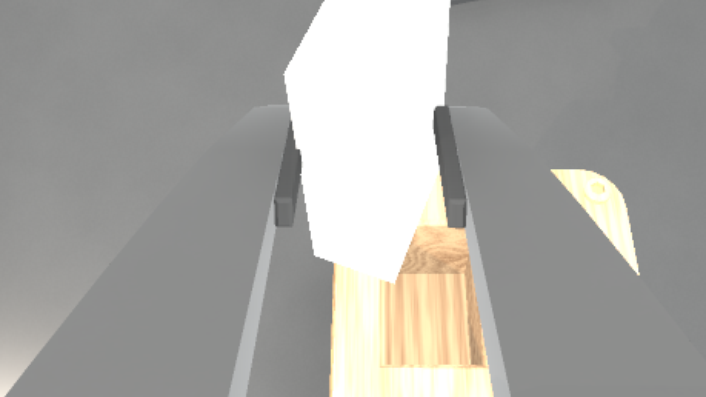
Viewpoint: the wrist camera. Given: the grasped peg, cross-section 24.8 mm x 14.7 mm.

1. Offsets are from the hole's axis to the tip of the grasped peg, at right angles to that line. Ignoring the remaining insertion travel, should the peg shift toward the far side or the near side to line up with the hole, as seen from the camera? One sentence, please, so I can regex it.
It should shift toward the near side.

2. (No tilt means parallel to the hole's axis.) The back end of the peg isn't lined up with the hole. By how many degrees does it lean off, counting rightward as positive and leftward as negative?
-2°

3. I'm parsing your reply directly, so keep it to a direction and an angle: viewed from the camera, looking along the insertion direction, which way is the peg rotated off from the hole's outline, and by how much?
clockwise 21°

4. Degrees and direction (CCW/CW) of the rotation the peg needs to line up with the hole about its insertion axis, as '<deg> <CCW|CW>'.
21 CCW

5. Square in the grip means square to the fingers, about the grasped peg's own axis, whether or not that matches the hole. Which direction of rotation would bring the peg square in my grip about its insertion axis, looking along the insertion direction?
Counterclockwise

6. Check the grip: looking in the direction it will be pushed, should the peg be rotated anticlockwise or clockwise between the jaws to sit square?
It should be rotated anticlockwise between the jaws.

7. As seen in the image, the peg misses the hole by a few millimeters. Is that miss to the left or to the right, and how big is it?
To the left, 10.6 mm

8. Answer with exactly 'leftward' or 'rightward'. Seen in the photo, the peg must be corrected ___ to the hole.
rightward
